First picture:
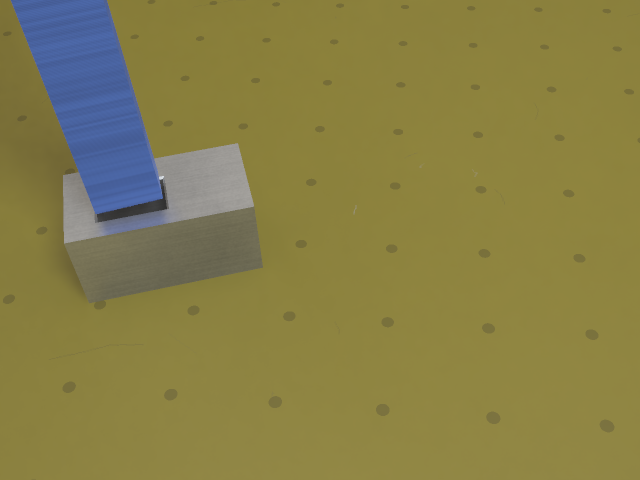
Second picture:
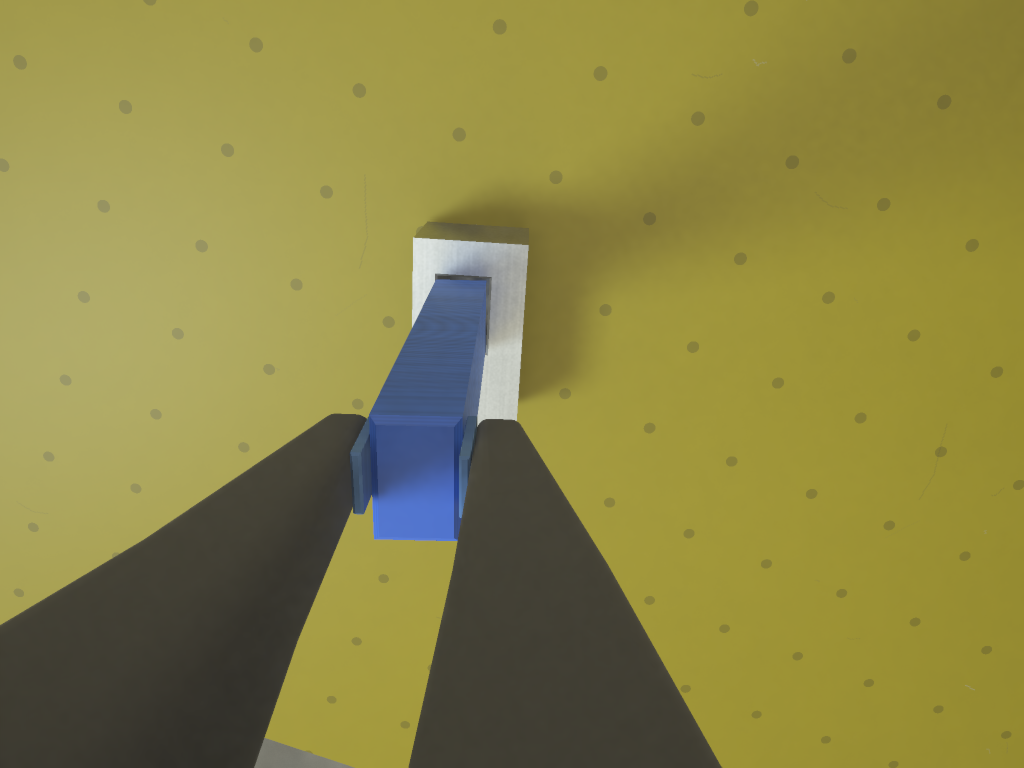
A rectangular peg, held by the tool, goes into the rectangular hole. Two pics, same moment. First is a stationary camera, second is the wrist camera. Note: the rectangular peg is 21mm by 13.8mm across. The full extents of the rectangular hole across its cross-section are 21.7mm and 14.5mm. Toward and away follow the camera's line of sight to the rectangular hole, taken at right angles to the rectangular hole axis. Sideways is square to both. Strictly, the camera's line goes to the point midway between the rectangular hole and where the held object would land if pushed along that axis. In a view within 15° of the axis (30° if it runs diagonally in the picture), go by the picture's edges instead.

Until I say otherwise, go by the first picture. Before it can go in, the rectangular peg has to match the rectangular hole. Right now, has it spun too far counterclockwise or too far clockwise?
counterclockwise
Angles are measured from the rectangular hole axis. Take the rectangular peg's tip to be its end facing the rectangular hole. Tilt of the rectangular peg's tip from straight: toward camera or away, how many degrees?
Toward, 2°
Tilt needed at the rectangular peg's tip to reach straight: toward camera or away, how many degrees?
Away, 2°
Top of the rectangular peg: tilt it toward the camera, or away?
Toward
